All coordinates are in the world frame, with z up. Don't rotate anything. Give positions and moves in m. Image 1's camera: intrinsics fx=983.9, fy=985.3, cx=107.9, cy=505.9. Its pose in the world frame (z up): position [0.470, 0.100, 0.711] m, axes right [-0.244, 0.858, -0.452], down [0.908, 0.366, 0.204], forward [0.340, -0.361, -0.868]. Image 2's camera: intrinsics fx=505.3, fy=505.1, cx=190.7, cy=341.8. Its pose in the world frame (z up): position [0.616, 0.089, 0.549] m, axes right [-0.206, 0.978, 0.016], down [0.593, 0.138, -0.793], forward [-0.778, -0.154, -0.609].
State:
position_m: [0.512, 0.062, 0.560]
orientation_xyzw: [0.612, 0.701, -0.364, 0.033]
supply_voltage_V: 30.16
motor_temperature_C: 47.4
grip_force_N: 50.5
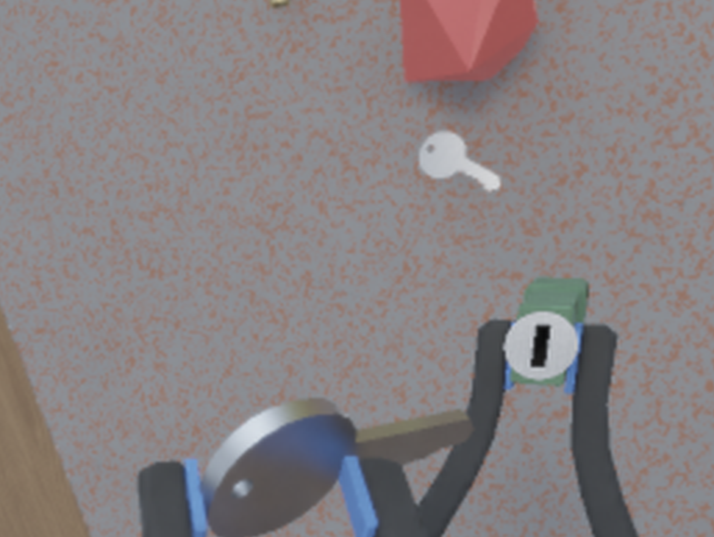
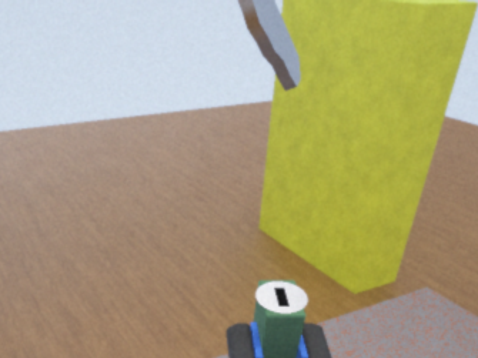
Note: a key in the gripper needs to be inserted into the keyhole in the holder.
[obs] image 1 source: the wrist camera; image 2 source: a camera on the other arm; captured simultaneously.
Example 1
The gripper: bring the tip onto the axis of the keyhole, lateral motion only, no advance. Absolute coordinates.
[0.504, 0.067, 0.561]
